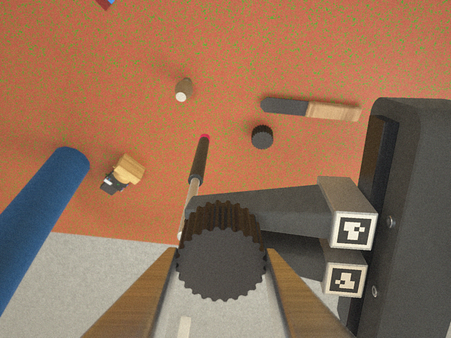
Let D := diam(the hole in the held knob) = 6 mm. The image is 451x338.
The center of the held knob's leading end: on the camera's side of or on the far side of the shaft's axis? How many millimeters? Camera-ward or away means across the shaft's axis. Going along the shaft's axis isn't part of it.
9 mm to the camera's side

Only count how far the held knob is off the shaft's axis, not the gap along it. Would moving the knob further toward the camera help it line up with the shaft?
No

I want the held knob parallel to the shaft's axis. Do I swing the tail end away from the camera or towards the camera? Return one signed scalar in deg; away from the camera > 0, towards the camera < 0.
0

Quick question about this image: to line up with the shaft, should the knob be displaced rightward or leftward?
It should be displaced leftward.

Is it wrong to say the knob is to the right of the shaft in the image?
No
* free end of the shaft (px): (183, 237)
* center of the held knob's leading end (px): (221, 234)
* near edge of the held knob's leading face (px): (226, 202)
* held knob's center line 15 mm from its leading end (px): (221, 256)
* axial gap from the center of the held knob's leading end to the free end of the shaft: 8 mm
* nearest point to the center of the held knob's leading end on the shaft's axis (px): (180, 247)
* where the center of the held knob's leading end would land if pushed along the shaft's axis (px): (221, 225)
